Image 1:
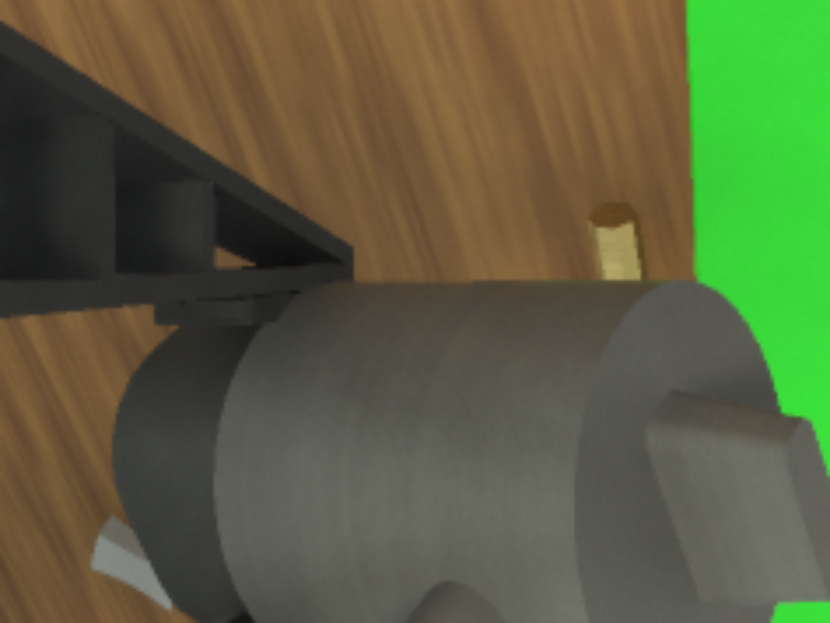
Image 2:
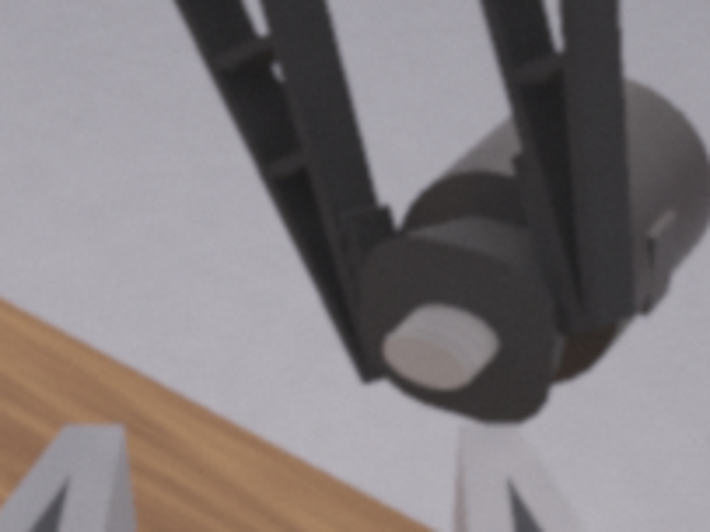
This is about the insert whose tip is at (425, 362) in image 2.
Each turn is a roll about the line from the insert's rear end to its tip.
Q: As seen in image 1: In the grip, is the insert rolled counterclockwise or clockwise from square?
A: Counterclockwise
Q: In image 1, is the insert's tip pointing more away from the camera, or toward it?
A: Away
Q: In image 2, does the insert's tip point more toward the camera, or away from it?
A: Toward
